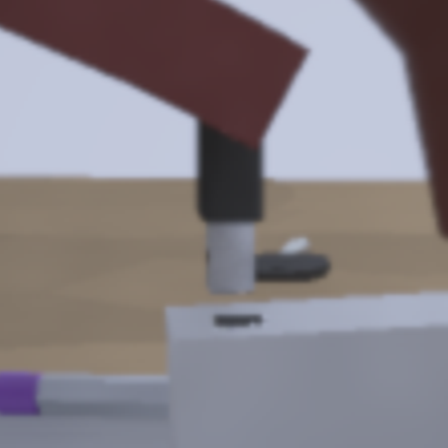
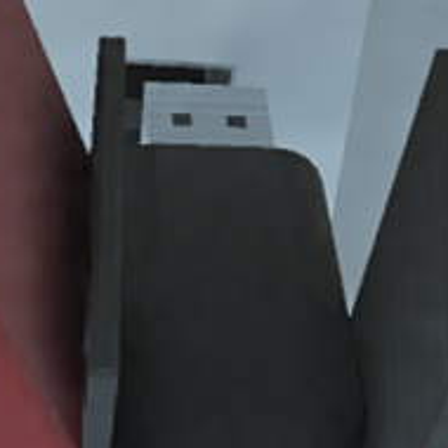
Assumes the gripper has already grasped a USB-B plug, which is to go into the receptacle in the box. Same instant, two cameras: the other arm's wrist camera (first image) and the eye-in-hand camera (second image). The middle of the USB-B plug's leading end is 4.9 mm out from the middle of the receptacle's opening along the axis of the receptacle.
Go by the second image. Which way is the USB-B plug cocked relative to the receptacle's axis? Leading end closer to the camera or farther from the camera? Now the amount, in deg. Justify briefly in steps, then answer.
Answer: If it were straight, the USB-B plug would be seen about 23° from end-on
It's seen about 25° from end-on
Its back end leans 25 - 23 = 2° farther from the camera, so its leading end points closer to the camera
Answer: 2° closer
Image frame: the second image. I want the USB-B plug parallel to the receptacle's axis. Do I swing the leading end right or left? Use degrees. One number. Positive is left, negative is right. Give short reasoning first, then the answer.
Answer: Leading end at [200, 134]
30 mm back along its center line: [222, 371]
If it were straight, that would be at [224, 354]
The difference has a component of 3.3 px left
At about 18.0 px/mm, that's 3.3 / 18.0 = 0.2 mm
Its back end leans asin(0.2 / 30) = 0° that way
Answer: 0
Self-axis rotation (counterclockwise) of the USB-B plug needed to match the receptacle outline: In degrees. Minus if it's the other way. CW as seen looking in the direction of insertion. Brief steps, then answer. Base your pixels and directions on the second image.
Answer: Across its leading end, its midline runs from [141, 132] to [259, 136]
Matched to the receptacle, that would run from [141, 130] to [258, 138]
So it's rolled about 2° counterclockwise
Answer: -2
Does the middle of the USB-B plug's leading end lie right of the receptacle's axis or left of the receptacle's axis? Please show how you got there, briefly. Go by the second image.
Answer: Leading end at [200, 134], receptacle at [161, 121]
Gap along the axis ≈ 4.9 mm
Pushed straight in, it lands at [197, 106]
Its miss has a component of 36.4 px right
Scale that way ≈ 14.37 px/mm
Offset = 36.4 / 14.37 = 2.5 mm
Answer: Right
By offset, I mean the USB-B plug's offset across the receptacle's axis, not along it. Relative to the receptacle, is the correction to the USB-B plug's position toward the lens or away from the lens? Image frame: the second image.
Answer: Away from the lens
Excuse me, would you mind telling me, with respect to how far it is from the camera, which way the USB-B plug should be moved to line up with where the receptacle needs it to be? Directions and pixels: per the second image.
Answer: Farther from the camera
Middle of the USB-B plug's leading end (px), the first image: [229, 289]
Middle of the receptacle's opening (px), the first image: [239, 320]
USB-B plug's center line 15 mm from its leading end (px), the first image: [229, 198]
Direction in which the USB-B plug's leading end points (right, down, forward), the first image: [-0.02, 0.98, 0.21]
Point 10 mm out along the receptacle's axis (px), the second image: [166, 182]
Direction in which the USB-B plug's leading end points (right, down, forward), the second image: [0.03, -0.66, 0.75]
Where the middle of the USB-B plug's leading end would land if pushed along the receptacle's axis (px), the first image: [231, 318]
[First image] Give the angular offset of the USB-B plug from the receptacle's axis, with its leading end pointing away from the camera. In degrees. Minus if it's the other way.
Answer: 0
